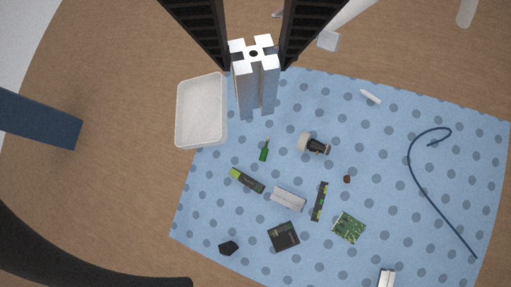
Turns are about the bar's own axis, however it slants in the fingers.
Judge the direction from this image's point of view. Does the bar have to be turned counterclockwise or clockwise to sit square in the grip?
Clockwise
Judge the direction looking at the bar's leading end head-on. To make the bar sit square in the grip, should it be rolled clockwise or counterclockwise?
Counterclockwise
